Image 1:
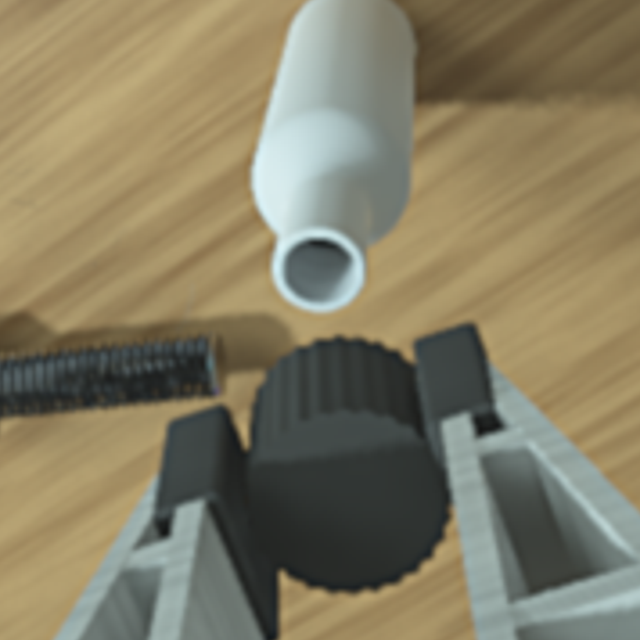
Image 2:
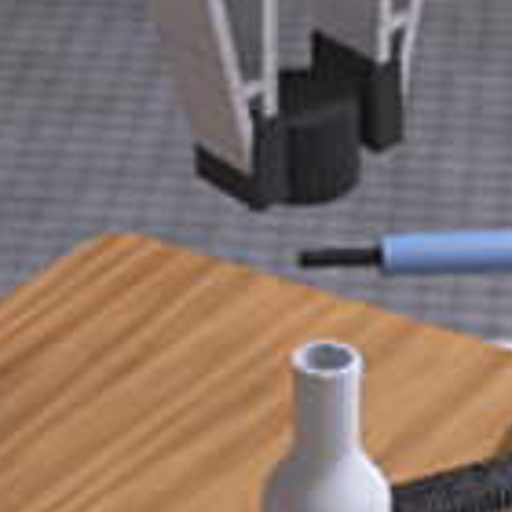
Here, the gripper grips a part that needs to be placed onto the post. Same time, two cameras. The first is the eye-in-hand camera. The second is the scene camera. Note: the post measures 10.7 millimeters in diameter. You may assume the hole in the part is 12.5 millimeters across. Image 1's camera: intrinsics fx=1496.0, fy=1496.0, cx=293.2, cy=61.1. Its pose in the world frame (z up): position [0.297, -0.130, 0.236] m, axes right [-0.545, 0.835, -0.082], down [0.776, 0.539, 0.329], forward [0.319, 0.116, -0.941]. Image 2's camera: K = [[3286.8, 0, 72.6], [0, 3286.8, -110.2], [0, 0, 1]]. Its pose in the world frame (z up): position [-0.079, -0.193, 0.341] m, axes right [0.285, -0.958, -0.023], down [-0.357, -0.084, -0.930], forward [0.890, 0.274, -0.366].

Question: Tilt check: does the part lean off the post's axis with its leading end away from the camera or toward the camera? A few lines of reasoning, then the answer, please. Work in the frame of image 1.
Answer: If it were straight, the part would be seen about 33° from end-on
It's seen about 29° from end-on
Its tail end leans 33 - 29 = 4° toward the camera, so its leading end points away from the camera
Answer: away
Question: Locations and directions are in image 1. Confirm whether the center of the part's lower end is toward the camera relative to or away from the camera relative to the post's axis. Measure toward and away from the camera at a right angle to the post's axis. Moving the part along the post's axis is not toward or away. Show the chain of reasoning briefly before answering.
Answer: Image 1: leading end at (343, 421), post at (319, 270)
Image 2: leading end at (303, 176), post at (325, 357)
Let g be the gap along the axis, d the offset away from image 1's camera, and s the offset to the right in image 1
s ≈ 4.3 mm
In image 1 it looks 13.5 mm out along the axis: 0.46 g + 0.89 d - 0.02 s = 13.5
In image 2 it looks 27.6 mm out along the axis: 0.87 g + 0.48 d - 0.13 s = 27.6
Solving: g = 33.5 mm, d = -2.0 mm
Answer: toward
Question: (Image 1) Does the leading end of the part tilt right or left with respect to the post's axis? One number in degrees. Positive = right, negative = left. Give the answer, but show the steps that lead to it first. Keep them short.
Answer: Leading end at (343, 421)
10 mm back along its center line: (347, 477)
If it were straight, that would be at (337, 484)
The difference has a component of 8.6 px right
At about 11.47 px/mm, that's 8.6 / 11.47 = 0.7 mm
Its tail end leans asin(0.7 / 10) = 4° that way, so its leading end points left
Answer: -4
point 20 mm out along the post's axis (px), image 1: (306, 360)
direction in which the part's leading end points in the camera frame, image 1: [0.00, -0.26, 0.96]
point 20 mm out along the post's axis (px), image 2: (326, 245)
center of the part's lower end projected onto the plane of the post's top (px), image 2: (302, 367)
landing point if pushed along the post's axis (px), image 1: (358, 259)
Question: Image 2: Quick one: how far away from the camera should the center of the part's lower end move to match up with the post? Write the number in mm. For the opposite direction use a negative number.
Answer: 3.2
